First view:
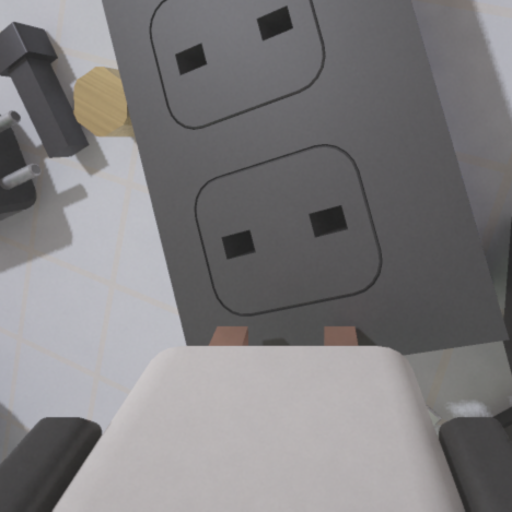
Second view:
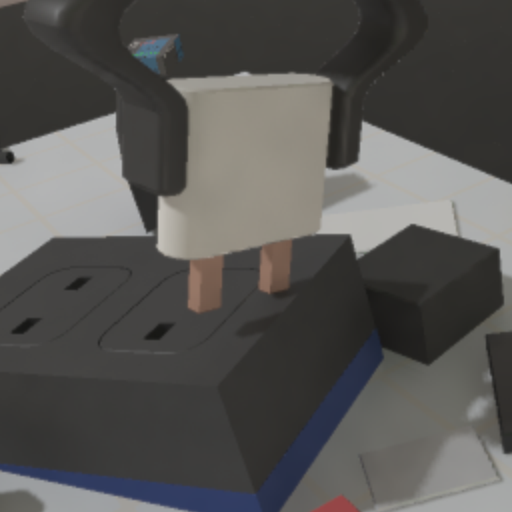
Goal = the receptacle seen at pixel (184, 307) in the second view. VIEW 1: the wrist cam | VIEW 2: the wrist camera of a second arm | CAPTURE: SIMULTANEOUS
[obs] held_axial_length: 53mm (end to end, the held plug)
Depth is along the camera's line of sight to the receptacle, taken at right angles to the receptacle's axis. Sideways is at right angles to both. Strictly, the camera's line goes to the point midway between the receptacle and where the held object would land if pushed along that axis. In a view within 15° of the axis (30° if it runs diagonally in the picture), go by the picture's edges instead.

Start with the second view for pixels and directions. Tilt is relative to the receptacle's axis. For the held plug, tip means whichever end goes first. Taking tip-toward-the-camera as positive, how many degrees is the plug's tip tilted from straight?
3 degrees
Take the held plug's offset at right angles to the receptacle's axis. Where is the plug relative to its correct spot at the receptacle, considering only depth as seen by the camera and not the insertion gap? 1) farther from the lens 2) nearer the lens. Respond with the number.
2
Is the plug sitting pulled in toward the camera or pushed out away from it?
Pulled in toward the camera, 15 mm.
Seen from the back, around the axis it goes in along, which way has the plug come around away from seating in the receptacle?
Clockwise
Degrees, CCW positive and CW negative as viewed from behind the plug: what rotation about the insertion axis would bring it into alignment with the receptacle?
17°
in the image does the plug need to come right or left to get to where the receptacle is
left
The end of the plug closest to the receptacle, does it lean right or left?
It leans left.
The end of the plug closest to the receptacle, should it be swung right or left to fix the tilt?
It should be swung right.
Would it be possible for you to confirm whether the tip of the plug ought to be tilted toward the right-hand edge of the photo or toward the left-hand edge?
It ought to be tilted toward the right-hand edge.
